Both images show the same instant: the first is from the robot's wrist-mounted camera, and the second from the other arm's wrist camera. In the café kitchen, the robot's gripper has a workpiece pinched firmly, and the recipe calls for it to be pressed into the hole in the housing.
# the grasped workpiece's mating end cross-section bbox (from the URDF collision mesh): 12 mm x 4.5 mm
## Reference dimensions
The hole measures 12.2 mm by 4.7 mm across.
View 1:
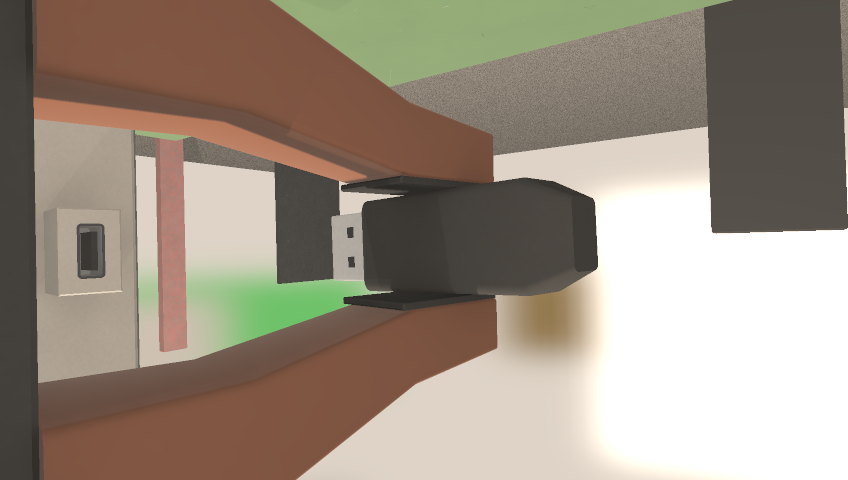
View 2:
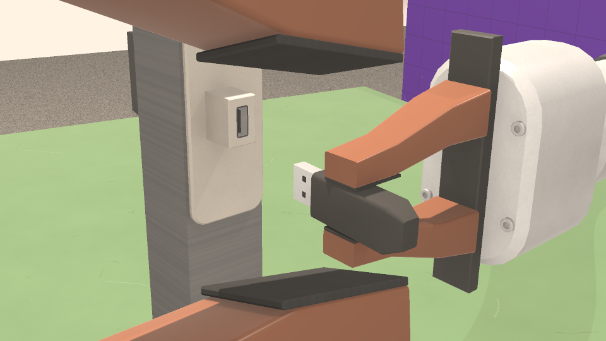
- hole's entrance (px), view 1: (91, 251)
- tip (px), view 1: (341, 248)
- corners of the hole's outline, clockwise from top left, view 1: (79, 226), (101, 226), (102, 275), (80, 276)
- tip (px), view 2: (298, 179)
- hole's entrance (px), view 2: (242, 121)
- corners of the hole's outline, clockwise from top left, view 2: (237, 108), (246, 106), (247, 134), (238, 136)
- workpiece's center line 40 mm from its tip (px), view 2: (386, 223)
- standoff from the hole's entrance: 66.9 mm
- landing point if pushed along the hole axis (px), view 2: (187, 131)
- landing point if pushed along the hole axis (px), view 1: (199, 251)
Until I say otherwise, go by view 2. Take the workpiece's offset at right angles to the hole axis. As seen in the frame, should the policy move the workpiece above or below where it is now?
Above
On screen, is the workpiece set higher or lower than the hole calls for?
lower
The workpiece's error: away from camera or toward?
Toward the camera.
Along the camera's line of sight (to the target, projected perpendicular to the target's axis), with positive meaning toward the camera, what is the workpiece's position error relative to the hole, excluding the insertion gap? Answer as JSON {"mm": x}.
{"mm": 23.4}
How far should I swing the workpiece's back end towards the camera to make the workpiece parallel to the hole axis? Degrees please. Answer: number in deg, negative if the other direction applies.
-1
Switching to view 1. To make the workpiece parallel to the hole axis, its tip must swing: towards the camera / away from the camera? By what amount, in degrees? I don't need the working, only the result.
away, 1°
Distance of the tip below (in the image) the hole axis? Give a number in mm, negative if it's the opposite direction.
1.1
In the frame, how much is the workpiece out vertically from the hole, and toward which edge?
1.1 mm, toward the bottom edge
